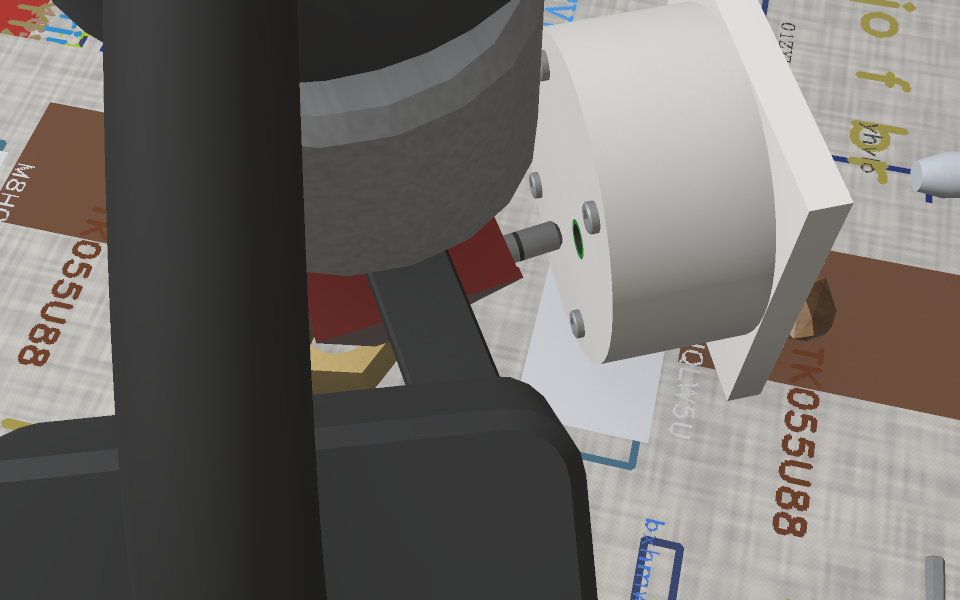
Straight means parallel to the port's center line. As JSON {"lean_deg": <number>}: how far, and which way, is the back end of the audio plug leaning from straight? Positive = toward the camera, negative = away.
{"lean_deg": 4}
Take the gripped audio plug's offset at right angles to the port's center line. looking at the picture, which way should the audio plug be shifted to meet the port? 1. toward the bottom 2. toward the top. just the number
1
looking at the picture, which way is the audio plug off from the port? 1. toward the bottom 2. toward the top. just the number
2
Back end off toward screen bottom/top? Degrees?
Toward screen bottom, 6°
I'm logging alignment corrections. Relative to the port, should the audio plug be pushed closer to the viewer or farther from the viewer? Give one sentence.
It should be pushed closer to the viewer.
